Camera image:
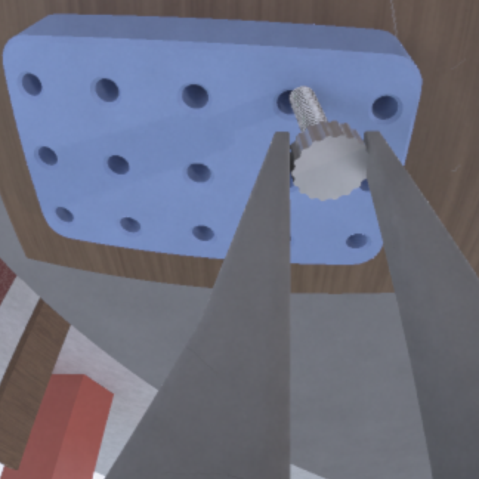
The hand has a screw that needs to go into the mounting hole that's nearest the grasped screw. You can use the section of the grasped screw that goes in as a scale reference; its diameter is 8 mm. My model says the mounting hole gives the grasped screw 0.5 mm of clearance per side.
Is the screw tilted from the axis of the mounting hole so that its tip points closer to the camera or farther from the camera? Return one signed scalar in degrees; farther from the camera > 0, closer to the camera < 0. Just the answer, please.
-0.7

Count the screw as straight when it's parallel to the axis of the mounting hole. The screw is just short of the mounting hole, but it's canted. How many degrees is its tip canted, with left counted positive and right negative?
+9.4°

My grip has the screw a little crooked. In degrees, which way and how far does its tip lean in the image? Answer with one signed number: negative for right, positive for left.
9.4°

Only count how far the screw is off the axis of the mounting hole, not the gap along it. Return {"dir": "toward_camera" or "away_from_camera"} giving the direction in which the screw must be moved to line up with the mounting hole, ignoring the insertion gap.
{"dir": "away_from_camera"}

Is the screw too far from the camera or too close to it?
Too close to the camera, by 3.6 mm.

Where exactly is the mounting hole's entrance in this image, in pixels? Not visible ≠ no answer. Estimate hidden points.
(290, 104)

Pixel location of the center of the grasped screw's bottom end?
(302, 96)

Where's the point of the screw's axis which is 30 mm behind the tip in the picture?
(324, 151)

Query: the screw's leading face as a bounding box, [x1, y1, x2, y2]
[289, 85, 314, 107]

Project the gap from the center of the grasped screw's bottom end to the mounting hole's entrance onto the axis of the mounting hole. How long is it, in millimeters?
2.0 mm

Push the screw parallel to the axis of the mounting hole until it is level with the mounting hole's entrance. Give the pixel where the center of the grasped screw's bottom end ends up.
(301, 94)

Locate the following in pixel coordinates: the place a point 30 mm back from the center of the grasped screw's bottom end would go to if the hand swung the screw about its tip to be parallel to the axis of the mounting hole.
(305, 152)
